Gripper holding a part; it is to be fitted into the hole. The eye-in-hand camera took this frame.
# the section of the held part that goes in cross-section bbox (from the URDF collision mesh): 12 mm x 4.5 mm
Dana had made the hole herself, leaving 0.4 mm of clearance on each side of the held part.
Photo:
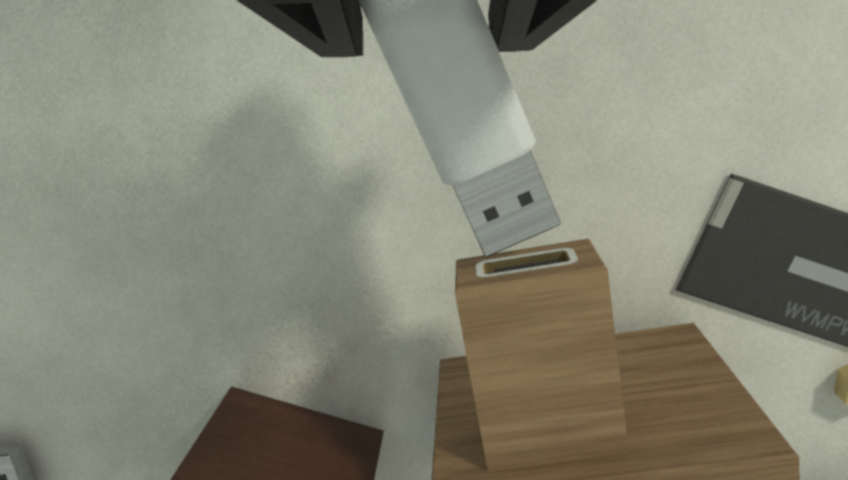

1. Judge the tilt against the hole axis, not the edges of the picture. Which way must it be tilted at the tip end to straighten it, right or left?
left

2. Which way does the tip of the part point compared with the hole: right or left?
Right

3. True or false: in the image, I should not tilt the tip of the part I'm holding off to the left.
False
